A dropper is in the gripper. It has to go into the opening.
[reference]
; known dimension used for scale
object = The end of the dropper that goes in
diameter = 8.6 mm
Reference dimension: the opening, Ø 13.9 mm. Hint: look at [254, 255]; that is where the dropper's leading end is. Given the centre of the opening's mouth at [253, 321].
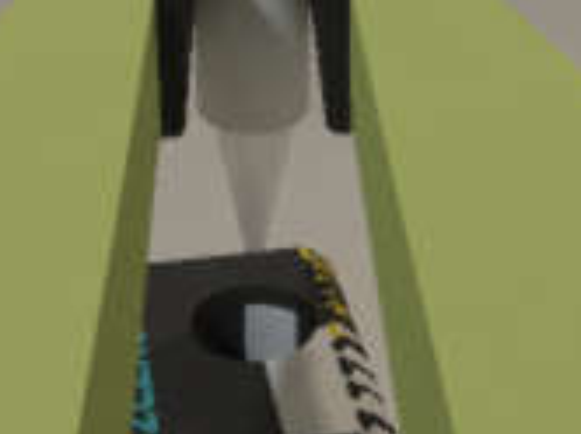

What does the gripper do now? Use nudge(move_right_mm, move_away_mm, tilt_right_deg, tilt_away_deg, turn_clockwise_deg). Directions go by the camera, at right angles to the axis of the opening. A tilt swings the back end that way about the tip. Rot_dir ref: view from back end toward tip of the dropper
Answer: nudge(-0.3, 1.8, -1, 0, 0)
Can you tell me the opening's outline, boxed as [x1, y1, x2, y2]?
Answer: [189, 285, 317, 361]
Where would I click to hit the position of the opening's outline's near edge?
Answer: [255, 361]
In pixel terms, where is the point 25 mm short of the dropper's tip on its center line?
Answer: [251, 34]
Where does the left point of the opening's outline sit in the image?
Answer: [189, 323]
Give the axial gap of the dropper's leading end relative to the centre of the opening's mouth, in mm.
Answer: 9.1 mm
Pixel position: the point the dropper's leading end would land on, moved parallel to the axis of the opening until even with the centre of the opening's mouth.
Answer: [257, 331]
